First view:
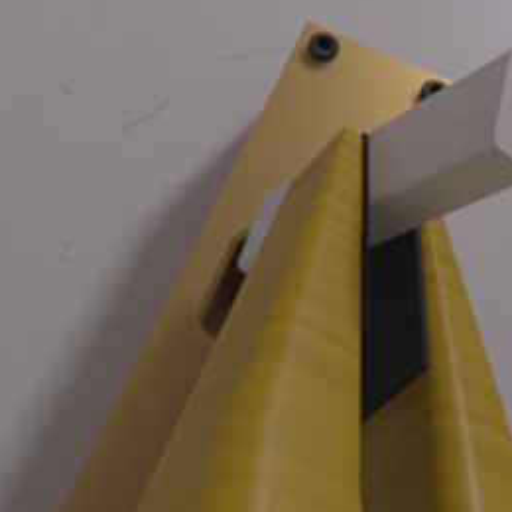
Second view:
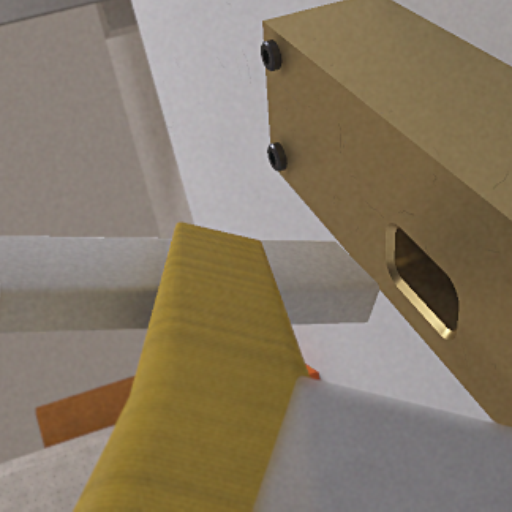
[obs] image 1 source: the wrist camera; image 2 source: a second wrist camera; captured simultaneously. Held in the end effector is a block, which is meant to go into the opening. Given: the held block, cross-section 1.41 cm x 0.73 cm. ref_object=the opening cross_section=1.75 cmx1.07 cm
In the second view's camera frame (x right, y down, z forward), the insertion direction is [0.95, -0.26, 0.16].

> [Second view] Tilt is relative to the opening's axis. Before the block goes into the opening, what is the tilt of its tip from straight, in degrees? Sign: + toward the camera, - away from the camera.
-16.3°
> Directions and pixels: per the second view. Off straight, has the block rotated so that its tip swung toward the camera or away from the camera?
Away from the camera
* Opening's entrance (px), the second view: x=419, y=279
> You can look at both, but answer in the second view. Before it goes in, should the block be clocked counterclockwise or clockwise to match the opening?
clockwise
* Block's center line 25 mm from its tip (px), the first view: x=358, y=194
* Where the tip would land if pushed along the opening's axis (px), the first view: x=261, y=262
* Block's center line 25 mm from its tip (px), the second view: x=210, y=281
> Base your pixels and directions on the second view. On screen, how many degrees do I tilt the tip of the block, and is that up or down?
13.7°, up
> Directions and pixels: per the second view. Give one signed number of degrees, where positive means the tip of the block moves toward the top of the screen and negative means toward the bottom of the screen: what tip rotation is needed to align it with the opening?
13.7
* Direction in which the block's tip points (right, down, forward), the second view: [0.94, 0.06, 0.35]
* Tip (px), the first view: x=271, y=238
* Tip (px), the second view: x=349, y=280
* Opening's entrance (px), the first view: x=251, y=287
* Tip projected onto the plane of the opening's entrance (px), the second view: x=403, y=263
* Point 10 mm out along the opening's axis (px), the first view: x=261, y=262
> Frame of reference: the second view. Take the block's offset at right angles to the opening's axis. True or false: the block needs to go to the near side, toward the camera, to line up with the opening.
True
